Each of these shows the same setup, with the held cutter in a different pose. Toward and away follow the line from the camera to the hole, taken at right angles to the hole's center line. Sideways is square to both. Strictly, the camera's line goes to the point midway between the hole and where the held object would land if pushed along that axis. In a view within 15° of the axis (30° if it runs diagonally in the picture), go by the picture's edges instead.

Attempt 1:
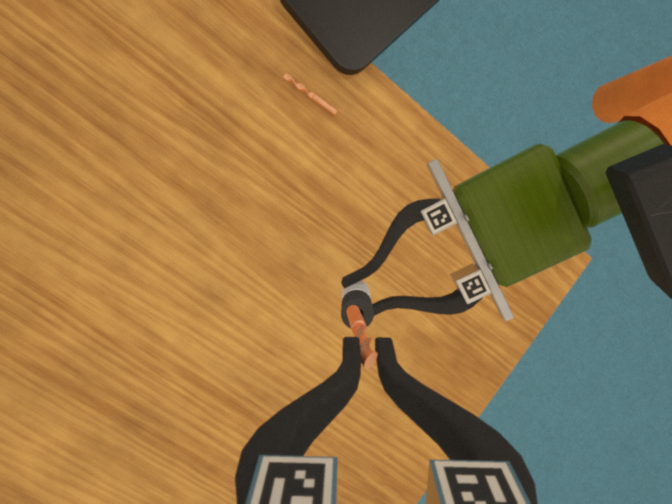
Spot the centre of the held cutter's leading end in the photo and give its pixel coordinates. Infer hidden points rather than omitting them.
(352, 311)

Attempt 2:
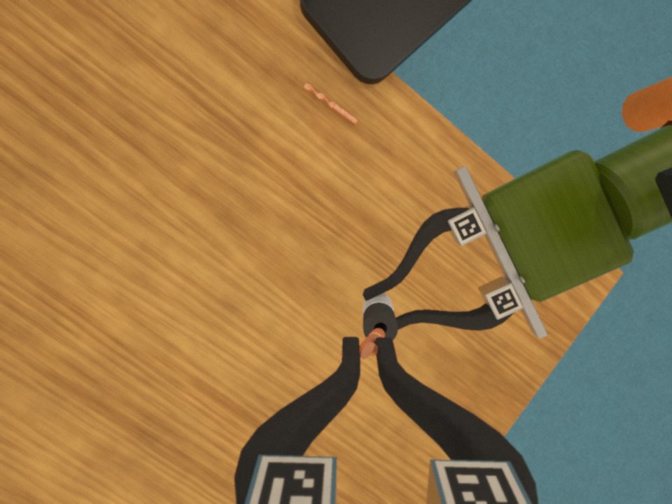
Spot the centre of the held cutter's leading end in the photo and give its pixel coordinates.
(378, 334)

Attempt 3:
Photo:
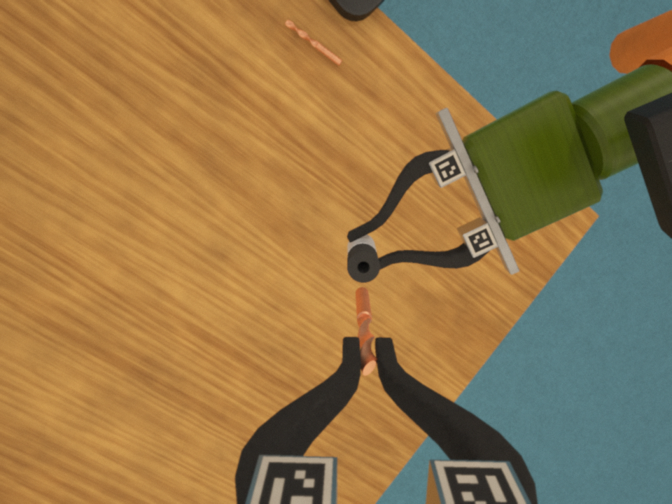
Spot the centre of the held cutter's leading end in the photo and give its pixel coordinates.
(361, 292)

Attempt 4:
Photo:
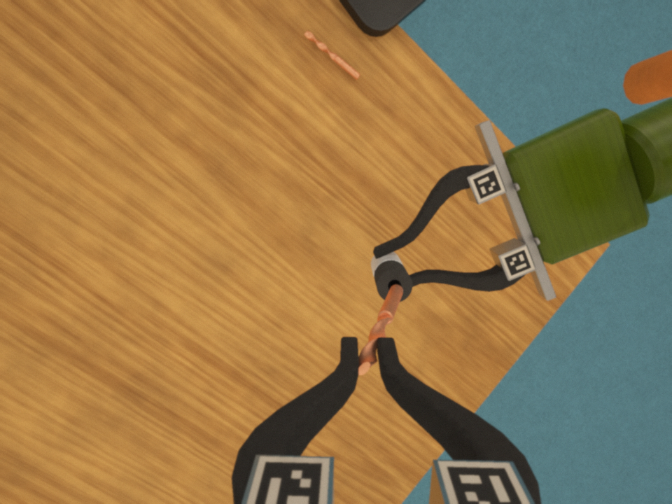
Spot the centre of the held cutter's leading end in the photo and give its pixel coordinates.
(396, 290)

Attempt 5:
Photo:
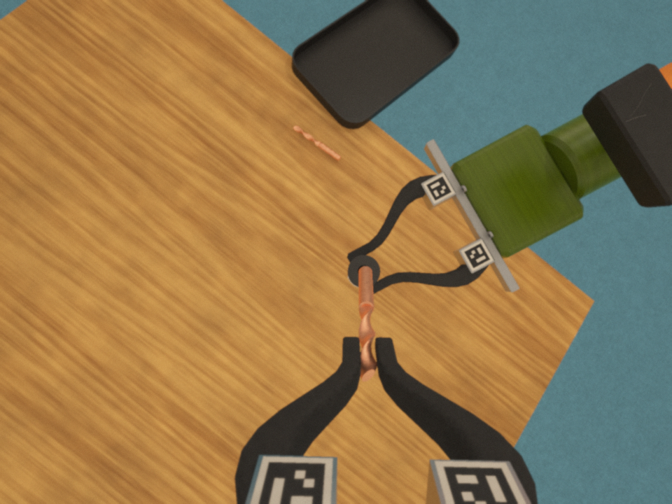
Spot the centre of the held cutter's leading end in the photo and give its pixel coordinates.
(365, 271)

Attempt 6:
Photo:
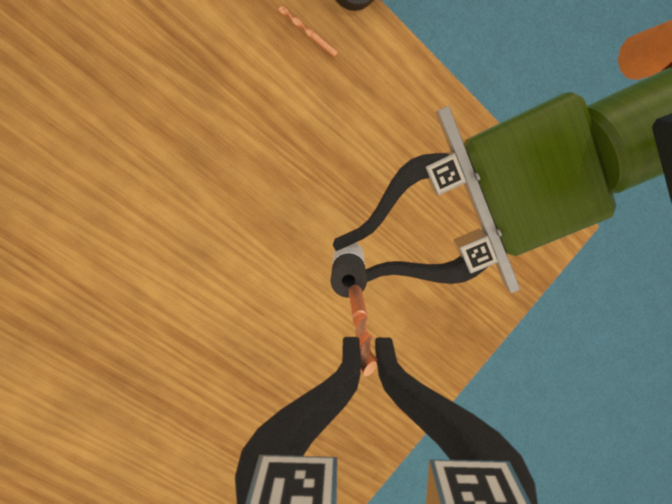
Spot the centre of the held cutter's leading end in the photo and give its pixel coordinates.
(355, 290)

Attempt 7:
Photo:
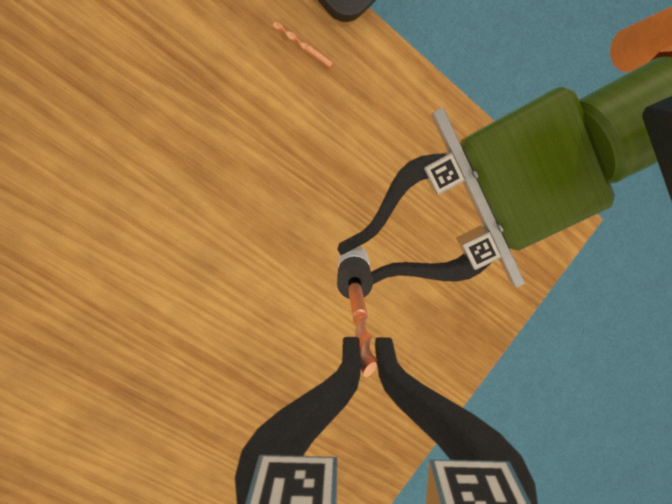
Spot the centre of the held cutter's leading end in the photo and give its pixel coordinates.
(354, 288)

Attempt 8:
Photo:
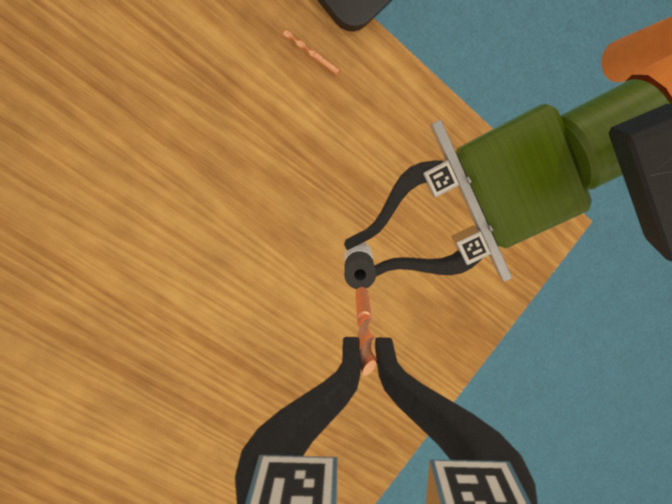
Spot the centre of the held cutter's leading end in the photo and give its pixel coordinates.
(361, 292)
